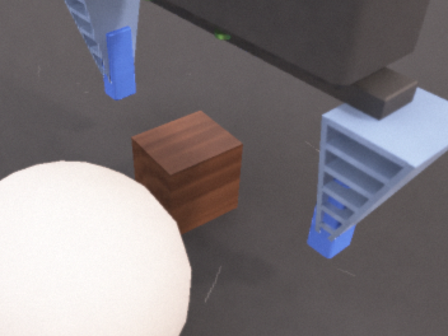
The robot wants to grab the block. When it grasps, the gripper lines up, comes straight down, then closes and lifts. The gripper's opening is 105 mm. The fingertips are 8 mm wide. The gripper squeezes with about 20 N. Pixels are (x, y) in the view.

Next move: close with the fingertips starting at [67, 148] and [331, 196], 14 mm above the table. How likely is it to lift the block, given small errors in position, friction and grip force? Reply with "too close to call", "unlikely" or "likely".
likely
